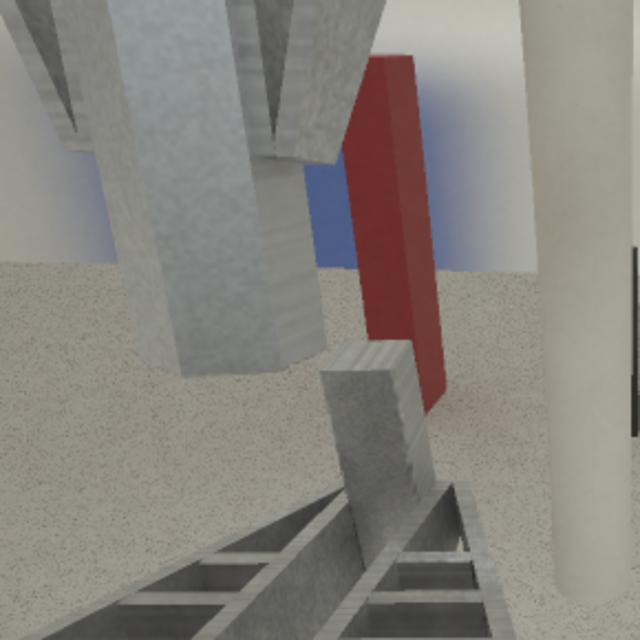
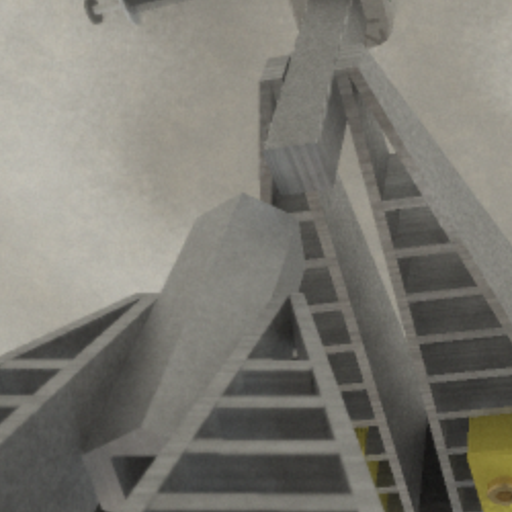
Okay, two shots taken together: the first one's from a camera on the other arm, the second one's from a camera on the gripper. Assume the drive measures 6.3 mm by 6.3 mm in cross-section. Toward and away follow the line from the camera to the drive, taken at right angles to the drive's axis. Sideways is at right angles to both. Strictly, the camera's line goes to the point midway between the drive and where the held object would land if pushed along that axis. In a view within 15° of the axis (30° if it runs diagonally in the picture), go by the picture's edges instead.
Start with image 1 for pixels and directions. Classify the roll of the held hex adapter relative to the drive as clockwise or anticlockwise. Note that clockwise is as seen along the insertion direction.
clockwise
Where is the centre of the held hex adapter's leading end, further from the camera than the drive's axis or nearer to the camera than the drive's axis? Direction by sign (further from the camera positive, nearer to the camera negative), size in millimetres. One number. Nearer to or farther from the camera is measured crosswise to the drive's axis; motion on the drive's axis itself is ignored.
-3.4
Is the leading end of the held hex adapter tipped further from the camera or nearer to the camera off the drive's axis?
nearer
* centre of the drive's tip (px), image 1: (365, 354)
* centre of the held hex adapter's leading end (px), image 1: (236, 357)
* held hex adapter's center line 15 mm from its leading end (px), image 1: (200, 146)
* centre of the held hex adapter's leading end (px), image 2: (252, 241)
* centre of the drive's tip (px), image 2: (298, 169)
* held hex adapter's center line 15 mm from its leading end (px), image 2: (221, 322)
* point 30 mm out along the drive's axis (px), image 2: (246, 379)
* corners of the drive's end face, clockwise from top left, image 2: (261, 149), (317, 142), (335, 188), (280, 195)
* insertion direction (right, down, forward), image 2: [0.02, -0.73, 0.68]
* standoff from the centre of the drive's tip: 2.8 mm
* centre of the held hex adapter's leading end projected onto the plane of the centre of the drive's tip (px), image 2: (257, 225)
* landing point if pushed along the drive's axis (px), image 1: (246, 390)
